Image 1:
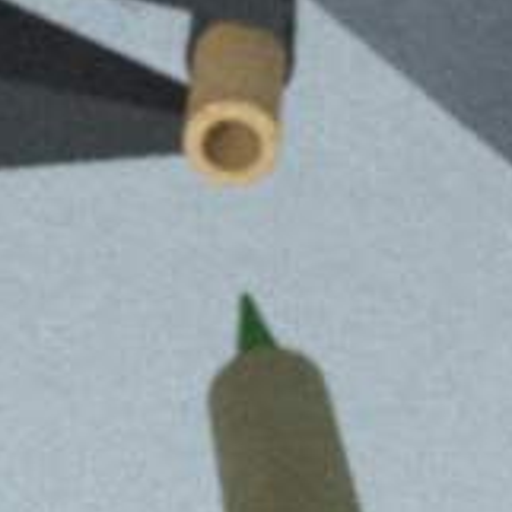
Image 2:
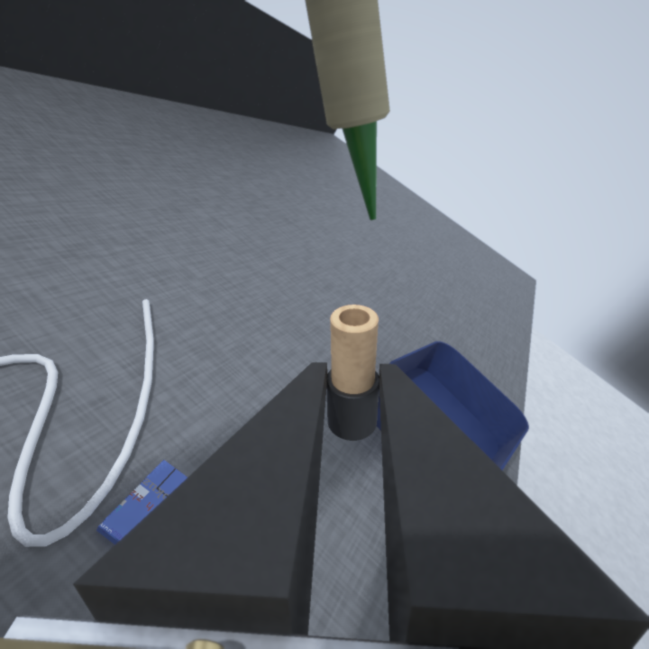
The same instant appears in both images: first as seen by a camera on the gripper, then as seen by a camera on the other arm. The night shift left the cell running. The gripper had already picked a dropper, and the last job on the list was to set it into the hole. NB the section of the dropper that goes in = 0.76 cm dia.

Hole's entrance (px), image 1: (231,146)
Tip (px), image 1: (245,298)
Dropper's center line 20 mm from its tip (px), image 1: (265,390)
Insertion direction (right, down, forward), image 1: [0.04, -0.71, 0.70]
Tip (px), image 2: (373,219)
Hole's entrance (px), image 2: (354,317)
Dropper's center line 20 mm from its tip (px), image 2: (359,125)
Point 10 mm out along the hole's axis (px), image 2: (355,283)
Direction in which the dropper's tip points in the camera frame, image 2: [0.20, 0.85, 0.48]
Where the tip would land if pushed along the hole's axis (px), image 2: (368,307)
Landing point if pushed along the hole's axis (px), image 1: (253,182)
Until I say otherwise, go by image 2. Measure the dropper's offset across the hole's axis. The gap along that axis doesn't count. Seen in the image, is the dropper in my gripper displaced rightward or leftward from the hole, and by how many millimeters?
Rightward, 4 mm
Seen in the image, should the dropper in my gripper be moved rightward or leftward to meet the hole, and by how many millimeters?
Leftward, 4 mm
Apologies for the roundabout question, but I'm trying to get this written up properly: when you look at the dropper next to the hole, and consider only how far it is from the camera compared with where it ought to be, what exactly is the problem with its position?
It's too far from the camera
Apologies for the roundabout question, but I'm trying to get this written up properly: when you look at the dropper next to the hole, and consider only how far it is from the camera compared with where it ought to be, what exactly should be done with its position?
Move it closer to the camera
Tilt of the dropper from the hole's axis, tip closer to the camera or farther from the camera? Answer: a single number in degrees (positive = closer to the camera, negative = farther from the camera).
5
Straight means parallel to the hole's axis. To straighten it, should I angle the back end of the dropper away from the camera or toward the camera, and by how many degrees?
Toward the camera, 5 degrees
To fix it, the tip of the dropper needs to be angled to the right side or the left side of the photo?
It needs to be angled to the left side.
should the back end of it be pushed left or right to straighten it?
right
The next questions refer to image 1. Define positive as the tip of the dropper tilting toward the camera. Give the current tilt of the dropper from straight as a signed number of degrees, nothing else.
-8
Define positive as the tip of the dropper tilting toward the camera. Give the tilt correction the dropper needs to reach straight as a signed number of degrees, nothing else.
8
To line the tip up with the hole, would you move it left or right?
Left
